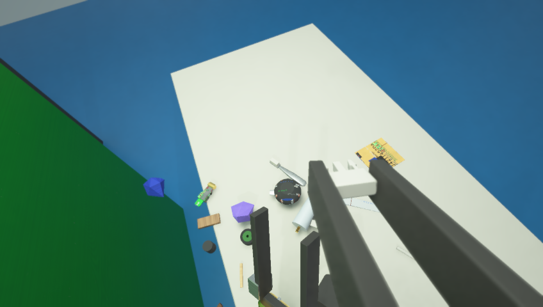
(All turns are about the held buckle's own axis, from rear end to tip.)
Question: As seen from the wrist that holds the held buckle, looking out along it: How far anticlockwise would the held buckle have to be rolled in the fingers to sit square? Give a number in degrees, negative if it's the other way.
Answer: -8
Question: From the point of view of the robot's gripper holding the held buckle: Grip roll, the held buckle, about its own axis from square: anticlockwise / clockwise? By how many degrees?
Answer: 8° anticlockwise
